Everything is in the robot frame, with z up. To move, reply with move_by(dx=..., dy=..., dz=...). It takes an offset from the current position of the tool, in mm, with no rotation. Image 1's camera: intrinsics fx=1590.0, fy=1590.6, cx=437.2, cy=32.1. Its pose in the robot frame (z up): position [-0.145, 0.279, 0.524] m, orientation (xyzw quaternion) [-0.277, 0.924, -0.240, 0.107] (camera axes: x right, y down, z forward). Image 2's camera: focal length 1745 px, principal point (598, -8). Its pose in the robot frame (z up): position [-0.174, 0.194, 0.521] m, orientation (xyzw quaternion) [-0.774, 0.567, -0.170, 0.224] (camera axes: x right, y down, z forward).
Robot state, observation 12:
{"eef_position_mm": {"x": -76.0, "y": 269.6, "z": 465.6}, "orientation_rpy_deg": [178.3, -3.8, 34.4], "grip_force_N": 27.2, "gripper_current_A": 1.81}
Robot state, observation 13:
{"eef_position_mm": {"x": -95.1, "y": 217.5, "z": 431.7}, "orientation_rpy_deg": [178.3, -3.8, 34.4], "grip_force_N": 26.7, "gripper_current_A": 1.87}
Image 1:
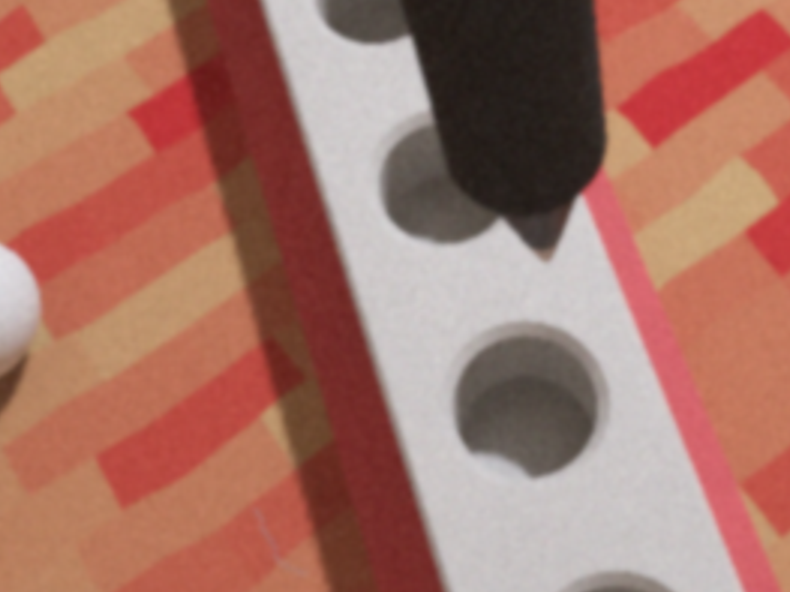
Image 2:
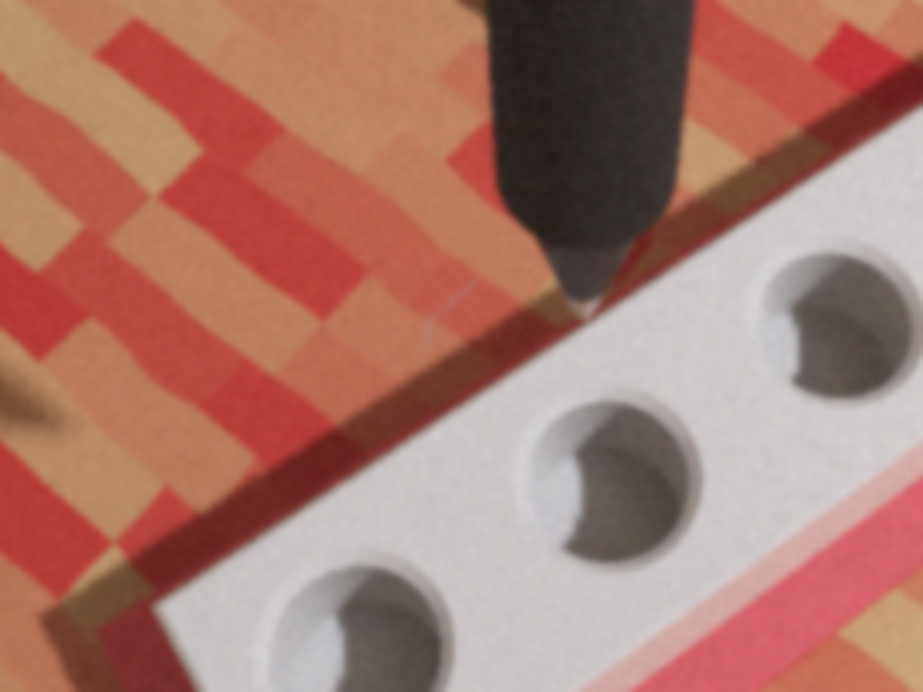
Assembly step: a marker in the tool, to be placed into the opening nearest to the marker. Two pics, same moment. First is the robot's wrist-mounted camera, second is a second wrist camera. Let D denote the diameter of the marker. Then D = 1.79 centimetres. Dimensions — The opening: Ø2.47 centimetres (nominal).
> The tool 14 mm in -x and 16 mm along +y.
move_by(dx=-14.0, dy=16.0, dz=0.0)

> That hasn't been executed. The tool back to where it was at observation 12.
move_by(dx=19.1, dy=52.1, dz=33.9)

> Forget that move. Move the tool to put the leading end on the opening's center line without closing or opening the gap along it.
move_by(dx=6.1, dy=-2.0, dz=0.0)
